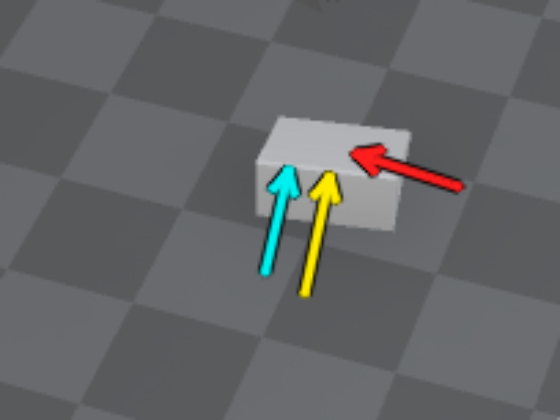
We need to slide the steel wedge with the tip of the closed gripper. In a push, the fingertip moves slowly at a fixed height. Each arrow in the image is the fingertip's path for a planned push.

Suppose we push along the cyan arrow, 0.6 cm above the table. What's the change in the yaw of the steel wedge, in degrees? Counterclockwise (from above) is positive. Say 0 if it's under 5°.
-45
